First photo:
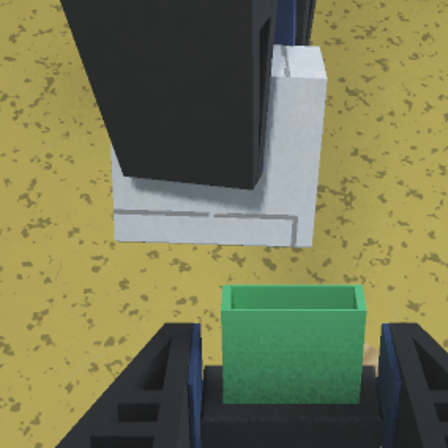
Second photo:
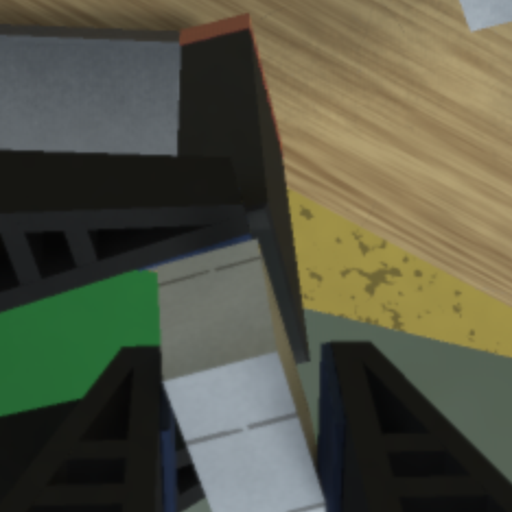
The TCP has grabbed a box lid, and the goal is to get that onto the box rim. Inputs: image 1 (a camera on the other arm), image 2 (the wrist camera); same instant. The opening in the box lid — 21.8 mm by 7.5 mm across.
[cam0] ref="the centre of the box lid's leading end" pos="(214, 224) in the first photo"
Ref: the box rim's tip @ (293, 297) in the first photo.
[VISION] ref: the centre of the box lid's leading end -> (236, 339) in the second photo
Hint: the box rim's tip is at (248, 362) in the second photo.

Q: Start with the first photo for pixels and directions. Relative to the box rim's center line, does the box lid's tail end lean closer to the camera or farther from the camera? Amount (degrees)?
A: 2° farther
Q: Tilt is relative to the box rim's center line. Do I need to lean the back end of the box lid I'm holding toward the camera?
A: Yes.
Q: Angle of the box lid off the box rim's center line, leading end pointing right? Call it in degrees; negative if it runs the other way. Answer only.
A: -3
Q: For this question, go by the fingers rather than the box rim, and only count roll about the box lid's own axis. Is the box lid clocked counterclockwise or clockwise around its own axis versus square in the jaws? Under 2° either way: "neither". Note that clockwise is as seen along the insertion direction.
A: Counterclockwise
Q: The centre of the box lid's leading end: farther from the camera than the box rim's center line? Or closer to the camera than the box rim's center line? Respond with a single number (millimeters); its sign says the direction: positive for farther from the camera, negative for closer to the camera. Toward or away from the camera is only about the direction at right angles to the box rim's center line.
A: 0.9
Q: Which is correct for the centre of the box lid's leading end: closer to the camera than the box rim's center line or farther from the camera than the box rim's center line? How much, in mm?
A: 0.9 mm farther
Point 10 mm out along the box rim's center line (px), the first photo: (294, 238)
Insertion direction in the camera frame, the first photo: [0.00, 0.81, 0.58]
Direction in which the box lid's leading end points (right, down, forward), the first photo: [-0.05, 0.83, 0.55]
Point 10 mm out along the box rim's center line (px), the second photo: (251, 404)
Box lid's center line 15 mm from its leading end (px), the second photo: (246, 412)
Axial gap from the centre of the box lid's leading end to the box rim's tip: 11.9 mm
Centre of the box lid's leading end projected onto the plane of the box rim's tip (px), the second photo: (234, 291)
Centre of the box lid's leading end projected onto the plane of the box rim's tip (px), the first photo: (216, 294)
